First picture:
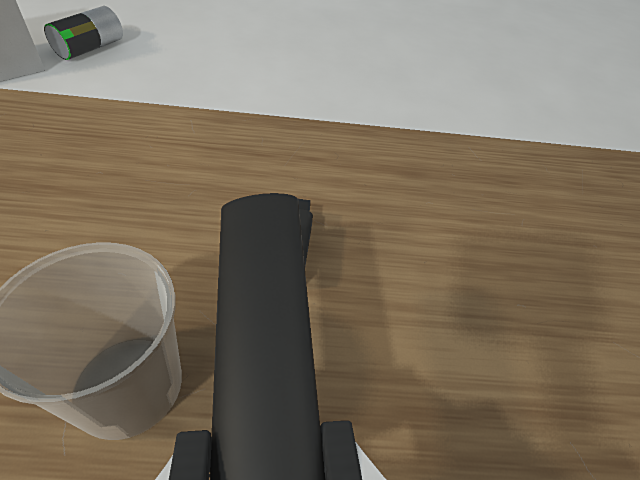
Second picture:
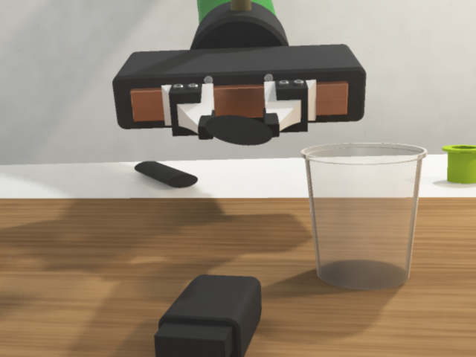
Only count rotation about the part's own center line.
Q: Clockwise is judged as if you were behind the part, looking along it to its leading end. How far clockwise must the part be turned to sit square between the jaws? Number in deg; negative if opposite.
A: 11

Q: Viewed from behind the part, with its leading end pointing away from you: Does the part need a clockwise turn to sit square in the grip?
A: Yes

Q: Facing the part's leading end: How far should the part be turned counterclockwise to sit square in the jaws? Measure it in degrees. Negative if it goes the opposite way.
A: 11
